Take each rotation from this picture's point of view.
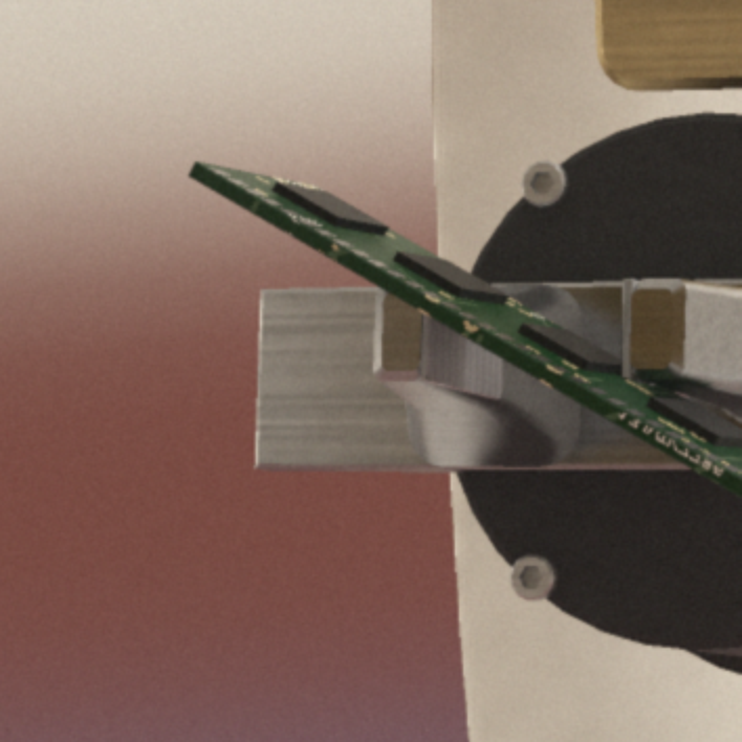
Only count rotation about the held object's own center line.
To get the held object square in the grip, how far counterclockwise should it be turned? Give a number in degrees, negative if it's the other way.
30

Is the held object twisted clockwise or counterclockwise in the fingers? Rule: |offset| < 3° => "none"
clockwise

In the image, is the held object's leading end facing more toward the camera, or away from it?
toward
